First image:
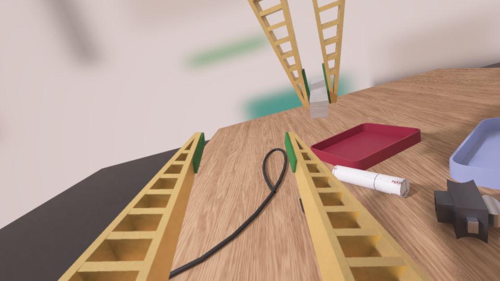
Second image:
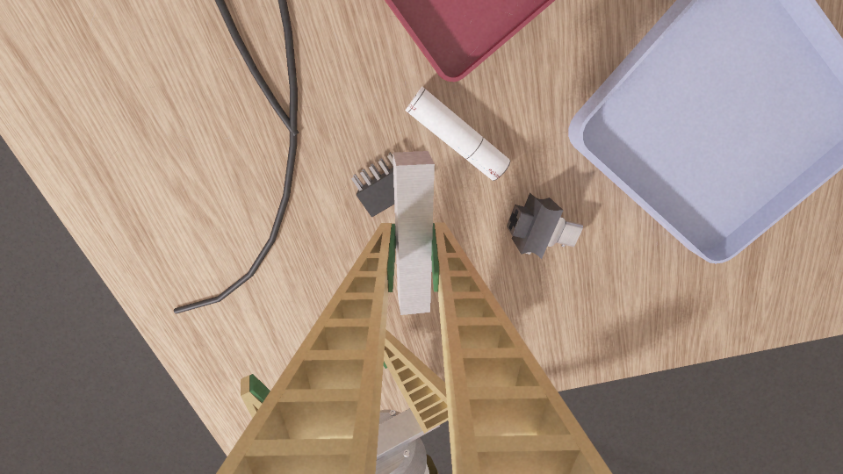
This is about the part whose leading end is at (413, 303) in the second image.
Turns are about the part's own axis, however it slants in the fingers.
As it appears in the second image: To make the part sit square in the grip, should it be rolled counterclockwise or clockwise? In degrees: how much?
7° clockwise
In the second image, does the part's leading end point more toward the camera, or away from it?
away
